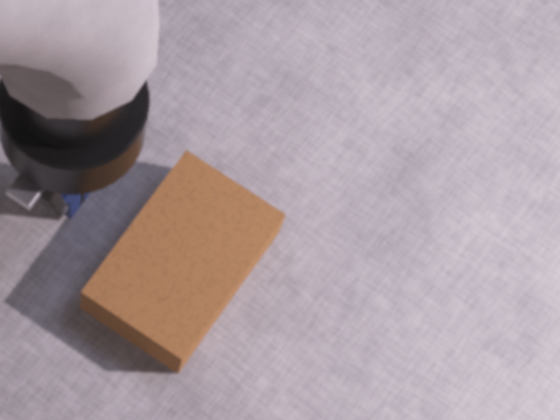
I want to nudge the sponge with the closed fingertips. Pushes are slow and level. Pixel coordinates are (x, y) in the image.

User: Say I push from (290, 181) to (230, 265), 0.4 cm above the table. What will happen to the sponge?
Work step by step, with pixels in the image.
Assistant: In the image, it goes mostly down.
The center of mass is at (182, 261). Projected to the push's height, it's at (180, 267).
The push's line passes right of the center of mass.
Pushing down, right of the center of mass, turns it clockwise.
Answer: It slides, and turns clockwise by about 15° (seen from above).
